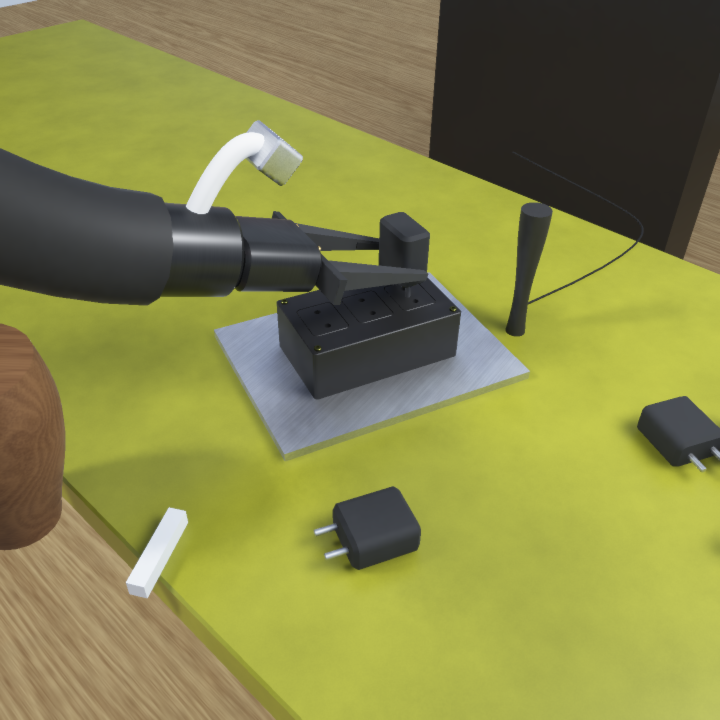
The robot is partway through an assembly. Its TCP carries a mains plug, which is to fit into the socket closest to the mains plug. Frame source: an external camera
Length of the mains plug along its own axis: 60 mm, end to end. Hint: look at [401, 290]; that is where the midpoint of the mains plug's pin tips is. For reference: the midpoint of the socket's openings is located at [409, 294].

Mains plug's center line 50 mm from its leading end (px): [404, 235]
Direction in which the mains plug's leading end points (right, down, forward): [-0.02, 0.77, 0.64]
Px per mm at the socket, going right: 1.3
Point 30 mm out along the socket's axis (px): [411, 262]
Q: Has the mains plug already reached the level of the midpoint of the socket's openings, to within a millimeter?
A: Yes
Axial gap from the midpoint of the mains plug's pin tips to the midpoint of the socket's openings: 0 mm
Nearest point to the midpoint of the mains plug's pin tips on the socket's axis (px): [409, 294]
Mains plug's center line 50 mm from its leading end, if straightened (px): [404, 235]
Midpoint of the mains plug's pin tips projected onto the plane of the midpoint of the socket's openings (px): [401, 290]
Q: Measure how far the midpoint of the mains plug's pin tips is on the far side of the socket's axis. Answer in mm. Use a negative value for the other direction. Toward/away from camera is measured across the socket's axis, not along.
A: 5
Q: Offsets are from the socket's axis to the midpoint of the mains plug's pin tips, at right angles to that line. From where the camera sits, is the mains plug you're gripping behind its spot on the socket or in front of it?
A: Behind
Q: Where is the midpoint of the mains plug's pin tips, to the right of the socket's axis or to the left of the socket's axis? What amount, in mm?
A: Left, 7 mm
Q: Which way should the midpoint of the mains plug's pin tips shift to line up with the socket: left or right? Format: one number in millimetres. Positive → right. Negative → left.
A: 7
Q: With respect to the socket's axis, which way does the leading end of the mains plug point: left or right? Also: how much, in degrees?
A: 0 deg
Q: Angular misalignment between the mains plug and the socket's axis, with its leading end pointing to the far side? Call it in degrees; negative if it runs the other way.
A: 0
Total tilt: 0 deg
